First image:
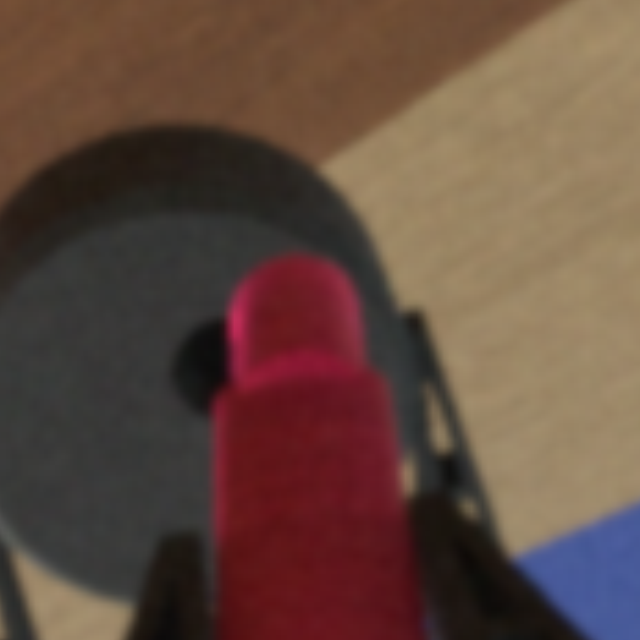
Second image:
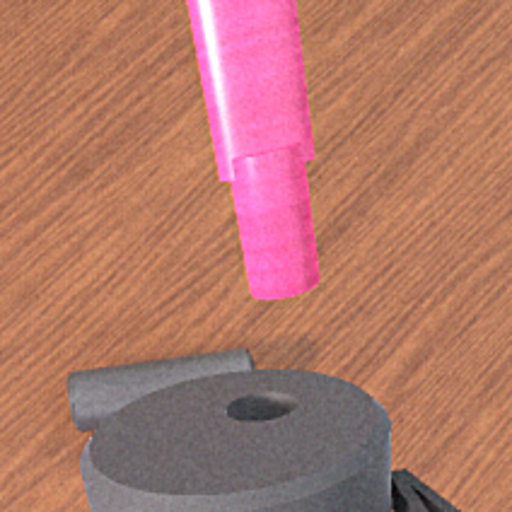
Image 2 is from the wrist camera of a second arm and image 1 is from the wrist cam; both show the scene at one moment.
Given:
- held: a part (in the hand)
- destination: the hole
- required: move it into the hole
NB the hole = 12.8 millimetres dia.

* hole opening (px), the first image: x=229, y=370
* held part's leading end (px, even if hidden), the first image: x=295, y=311
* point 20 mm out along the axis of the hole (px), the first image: x=243, y=454
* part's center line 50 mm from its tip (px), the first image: x=315, y=575
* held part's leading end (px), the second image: x=285, y=287
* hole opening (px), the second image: x=261, y=406
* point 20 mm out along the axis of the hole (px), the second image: x=248, y=290
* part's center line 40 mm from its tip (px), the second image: x=244, y=19
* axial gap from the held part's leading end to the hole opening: 16.0 mm
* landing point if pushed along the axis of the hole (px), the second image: x=292, y=374
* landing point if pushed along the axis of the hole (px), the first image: x=279, y=250

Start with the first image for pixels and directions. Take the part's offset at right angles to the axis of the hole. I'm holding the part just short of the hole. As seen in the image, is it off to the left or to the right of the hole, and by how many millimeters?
To the right, 7.9 mm

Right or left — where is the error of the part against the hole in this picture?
Right

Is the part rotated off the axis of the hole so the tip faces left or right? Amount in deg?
right, 4 degrees

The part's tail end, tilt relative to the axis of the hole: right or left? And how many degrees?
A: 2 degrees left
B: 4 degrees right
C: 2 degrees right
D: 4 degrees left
D

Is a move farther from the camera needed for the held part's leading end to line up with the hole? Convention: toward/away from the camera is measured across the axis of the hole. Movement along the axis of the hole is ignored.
yes

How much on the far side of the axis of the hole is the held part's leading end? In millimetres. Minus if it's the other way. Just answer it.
-12.3
